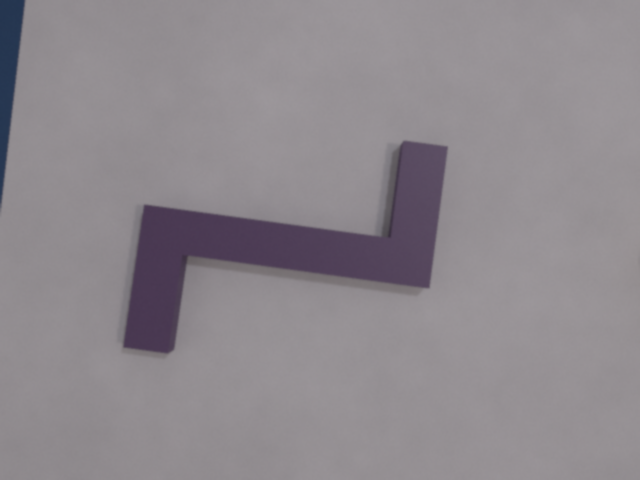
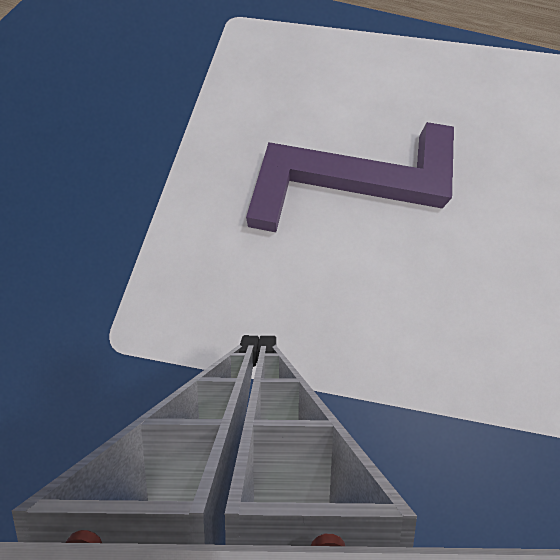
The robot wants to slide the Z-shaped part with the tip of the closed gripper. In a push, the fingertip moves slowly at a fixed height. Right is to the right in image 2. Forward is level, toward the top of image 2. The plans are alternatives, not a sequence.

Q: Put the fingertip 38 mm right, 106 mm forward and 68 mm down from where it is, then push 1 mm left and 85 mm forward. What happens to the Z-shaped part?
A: It slides, and turns clockwise by about 25° (seen from above).

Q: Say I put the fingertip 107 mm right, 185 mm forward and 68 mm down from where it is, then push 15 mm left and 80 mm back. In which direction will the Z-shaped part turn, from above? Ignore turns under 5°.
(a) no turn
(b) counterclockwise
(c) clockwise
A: c

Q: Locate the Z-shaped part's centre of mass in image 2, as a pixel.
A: (354, 175)
